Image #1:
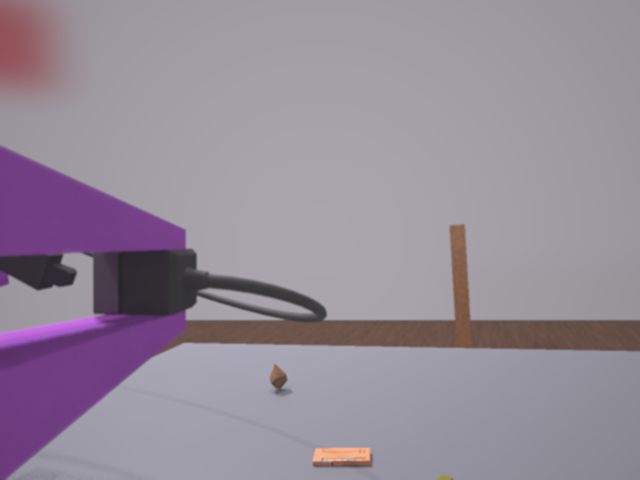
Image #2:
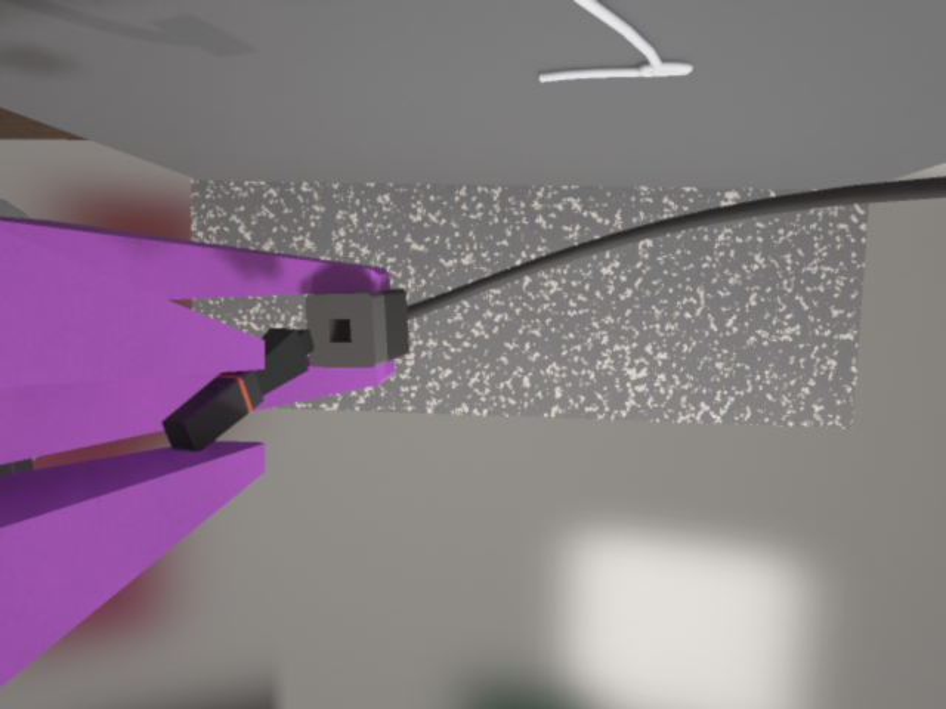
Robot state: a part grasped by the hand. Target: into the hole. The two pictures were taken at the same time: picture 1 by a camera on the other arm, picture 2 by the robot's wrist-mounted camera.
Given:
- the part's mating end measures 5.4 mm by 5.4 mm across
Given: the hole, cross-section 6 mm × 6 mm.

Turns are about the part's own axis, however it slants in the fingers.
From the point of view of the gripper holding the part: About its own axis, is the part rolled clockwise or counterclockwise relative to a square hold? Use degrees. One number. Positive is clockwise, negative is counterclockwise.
2
